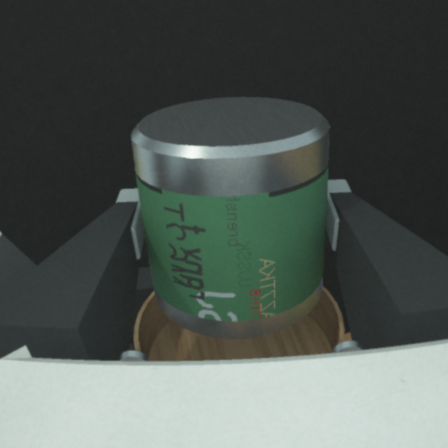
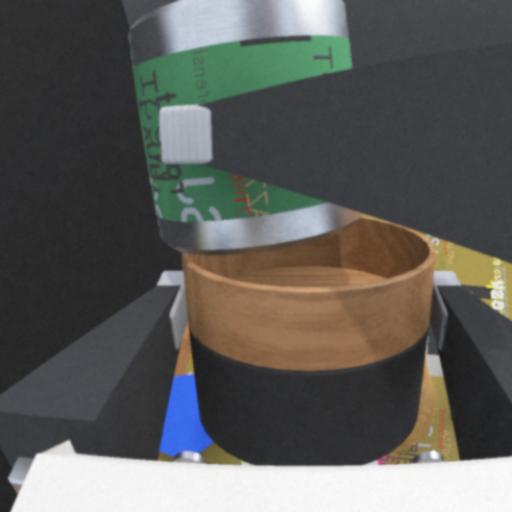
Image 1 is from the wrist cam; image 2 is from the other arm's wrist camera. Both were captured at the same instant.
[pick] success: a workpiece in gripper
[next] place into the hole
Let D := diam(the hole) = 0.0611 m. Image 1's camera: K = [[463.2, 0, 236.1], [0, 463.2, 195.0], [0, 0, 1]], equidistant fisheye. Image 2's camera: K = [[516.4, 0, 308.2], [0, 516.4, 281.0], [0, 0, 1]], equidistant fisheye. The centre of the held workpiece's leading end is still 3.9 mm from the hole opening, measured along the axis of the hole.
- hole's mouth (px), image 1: (238, 322)
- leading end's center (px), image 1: (238, 287)
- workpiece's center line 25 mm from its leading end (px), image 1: (234, 217)
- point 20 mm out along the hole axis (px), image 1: (236, 273)
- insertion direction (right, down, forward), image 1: [0.03, 0.85, 0.52]
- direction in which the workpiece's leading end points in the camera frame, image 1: [0.04, 0.91, 0.42]
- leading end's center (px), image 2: (263, 225)
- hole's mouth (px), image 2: (308, 242)
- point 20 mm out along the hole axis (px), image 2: (308, 164)
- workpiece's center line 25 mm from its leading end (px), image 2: (250, 128)
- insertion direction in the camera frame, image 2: [0.00, 0.93, 0.36]
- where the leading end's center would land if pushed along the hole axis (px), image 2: (264, 239)
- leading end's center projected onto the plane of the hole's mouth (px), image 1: (238, 296)

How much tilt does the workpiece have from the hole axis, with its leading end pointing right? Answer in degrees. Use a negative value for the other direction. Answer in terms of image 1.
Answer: 0

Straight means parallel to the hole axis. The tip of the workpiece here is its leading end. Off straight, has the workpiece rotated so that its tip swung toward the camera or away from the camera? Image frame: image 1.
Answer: Toward the camera

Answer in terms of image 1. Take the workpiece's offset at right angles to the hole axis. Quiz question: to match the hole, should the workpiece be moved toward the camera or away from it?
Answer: Toward it

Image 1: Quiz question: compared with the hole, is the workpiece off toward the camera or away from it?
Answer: Away from it

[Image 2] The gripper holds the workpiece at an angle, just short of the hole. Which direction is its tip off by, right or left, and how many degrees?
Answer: Right, 6 degrees
